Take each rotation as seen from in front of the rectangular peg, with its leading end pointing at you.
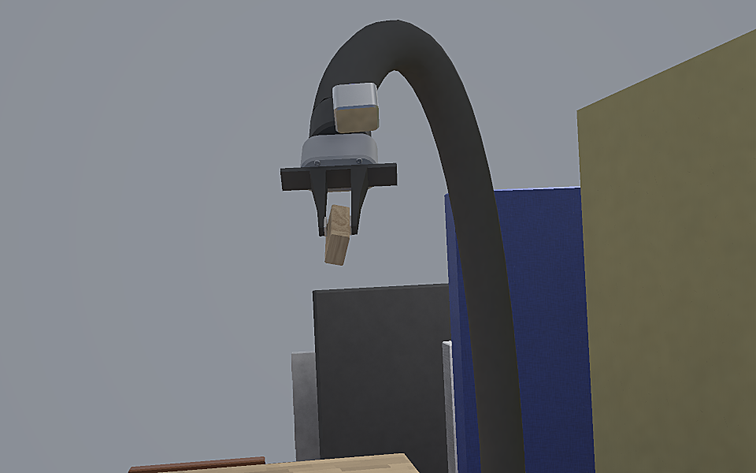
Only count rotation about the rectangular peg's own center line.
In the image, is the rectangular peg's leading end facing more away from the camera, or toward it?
toward
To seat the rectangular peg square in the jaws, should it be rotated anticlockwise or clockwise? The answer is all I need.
anticlockwise
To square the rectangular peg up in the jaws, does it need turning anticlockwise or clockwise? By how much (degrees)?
15.0 deg anticlockwise
